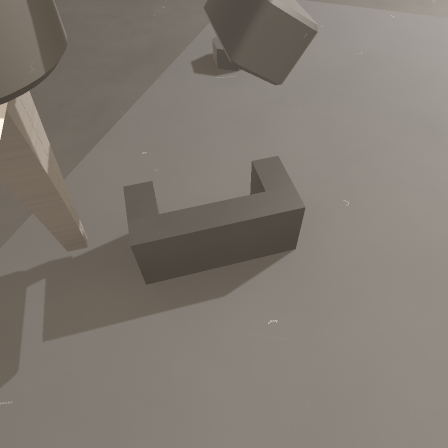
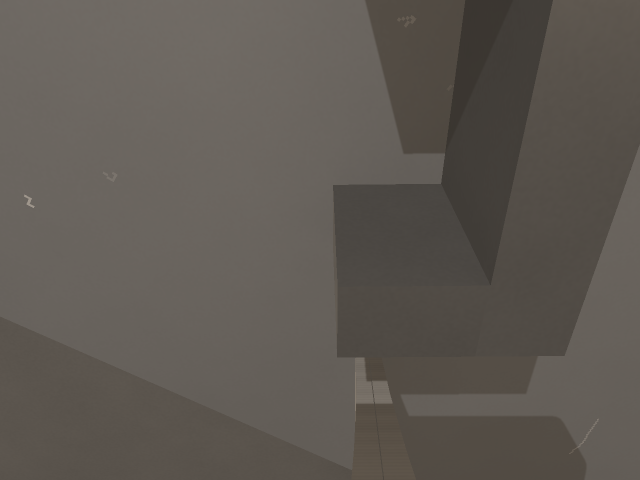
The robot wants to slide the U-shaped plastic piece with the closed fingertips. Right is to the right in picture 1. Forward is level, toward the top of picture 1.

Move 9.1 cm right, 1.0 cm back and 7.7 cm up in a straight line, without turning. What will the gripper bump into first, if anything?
The U-shaped plastic piece
